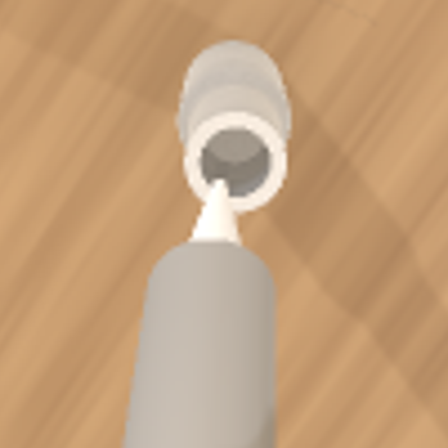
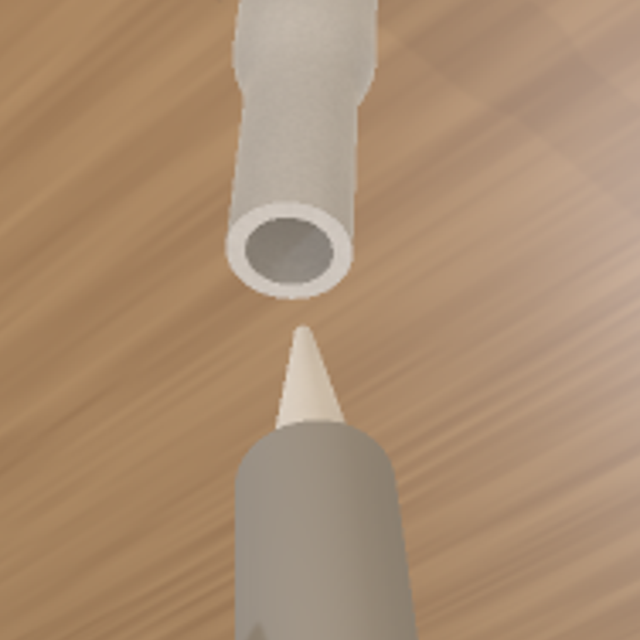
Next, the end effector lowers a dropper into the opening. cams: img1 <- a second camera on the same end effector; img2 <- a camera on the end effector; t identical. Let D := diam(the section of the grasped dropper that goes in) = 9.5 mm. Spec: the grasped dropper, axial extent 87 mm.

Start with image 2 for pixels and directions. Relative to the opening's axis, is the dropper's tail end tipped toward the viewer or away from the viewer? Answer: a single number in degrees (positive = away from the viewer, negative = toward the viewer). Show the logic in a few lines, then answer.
If it were straight, the dropper would be seen about 43° from end-on
It's seen about 29° from end-on
Its tail end leans 43 - 29 = 14° toward the viewer, so its tip points away from the viewer
Answer: -14
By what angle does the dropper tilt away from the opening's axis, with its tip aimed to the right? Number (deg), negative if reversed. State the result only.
-4
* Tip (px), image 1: [219, 185]
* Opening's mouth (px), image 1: [235, 162]
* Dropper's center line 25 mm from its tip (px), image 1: [212, 274]
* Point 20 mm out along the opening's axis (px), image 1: [236, 188]
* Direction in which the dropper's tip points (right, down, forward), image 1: [0.05, -0.53, 0.84]
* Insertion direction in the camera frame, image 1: [0.02, -0.30, 0.95]
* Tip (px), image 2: [303, 333]
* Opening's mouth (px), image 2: [289, 251]
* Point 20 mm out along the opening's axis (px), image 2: [279, 371]
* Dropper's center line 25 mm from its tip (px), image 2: [313, 457]
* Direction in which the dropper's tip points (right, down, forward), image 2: [0.04, -0.58, 0.81]
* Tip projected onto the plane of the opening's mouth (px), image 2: [309, 251]
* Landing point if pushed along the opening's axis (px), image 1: [220, 167]
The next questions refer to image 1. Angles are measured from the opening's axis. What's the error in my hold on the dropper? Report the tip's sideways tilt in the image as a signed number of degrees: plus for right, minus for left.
2°
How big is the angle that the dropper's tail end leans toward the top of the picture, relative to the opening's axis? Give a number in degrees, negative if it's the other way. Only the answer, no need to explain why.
-15
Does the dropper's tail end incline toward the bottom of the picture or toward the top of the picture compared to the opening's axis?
Down
